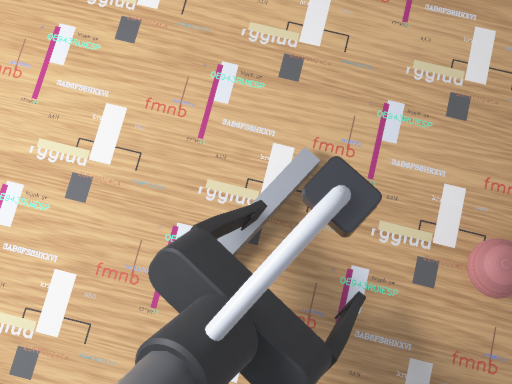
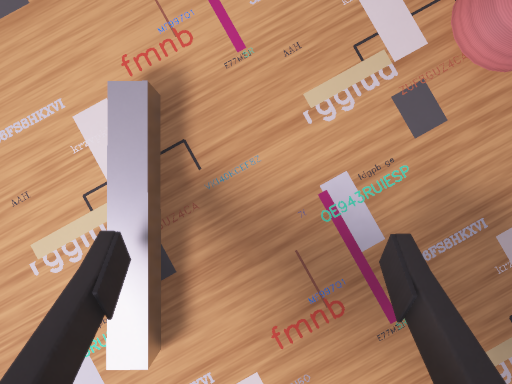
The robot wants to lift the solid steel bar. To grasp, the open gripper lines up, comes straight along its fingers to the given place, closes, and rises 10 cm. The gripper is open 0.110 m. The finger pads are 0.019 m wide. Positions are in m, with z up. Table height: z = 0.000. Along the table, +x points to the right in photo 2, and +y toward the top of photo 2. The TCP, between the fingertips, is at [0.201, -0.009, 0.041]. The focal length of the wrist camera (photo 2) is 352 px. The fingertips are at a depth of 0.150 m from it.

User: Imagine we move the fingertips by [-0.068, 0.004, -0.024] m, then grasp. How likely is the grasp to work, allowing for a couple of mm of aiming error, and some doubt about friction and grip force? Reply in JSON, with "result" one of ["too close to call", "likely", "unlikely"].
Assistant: {"result": "likely"}
